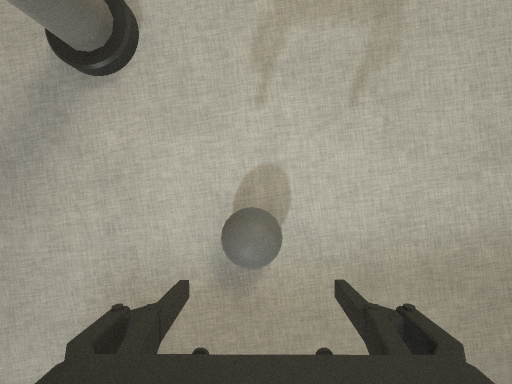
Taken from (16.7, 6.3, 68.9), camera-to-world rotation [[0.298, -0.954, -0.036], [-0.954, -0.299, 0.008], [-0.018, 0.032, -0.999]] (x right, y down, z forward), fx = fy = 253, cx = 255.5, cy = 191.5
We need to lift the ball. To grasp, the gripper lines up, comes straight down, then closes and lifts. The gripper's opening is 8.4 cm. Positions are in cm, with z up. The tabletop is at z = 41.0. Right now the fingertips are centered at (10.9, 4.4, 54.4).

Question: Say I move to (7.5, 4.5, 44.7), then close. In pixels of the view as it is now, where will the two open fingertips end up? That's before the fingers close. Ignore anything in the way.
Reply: (206, 280) and (293, 280)

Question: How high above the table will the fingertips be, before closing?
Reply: 3.7 cm

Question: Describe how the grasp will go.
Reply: The fingers miss it, and close on air.
